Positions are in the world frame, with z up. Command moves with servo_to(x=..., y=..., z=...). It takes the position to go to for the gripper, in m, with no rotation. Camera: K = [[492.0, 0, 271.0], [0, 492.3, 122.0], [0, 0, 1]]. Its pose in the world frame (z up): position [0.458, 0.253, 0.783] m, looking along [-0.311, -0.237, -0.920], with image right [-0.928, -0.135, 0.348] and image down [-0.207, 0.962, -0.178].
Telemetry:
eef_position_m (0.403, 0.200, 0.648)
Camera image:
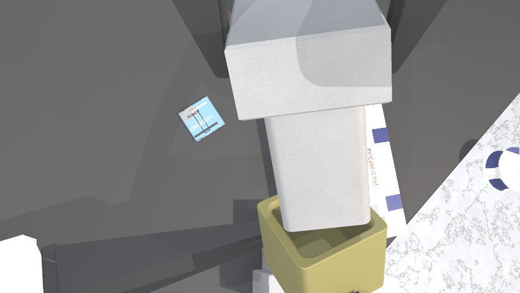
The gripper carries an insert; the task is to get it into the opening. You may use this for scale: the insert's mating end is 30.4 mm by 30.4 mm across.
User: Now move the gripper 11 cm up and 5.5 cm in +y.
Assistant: servo_to(x=0.403, y=0.255, z=0.758)
